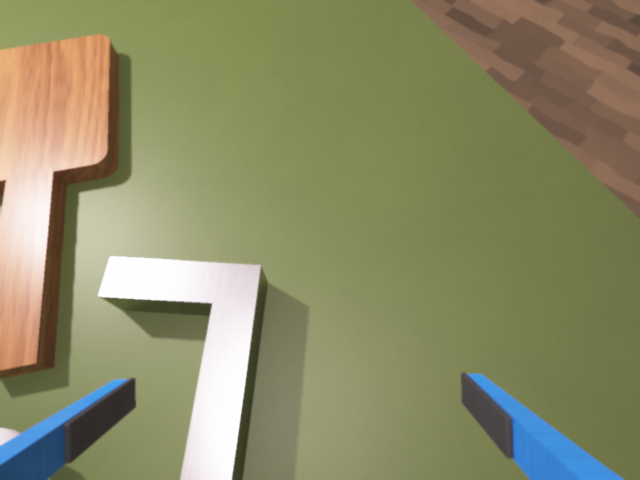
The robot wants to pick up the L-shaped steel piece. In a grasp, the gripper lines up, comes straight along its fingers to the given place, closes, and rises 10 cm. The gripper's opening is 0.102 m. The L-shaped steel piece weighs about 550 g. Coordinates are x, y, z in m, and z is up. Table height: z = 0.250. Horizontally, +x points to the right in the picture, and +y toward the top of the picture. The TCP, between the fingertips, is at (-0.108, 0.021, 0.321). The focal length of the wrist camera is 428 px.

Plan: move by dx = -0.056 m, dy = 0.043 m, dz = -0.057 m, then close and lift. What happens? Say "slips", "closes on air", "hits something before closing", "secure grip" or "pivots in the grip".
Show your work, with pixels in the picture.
Open fingertips: (87, 309) and (298, 305)
Their height above the table: 0.014 m
Way in: clear.
The fingers overlap it by 0.014 m from their tips.
Width at the pads: 0.074 m
Once gripped, the pads press on it head-on.
Weight: about 550 g
Center of mass: (206, 335)
The pads can hold that.
Answer: secure grip
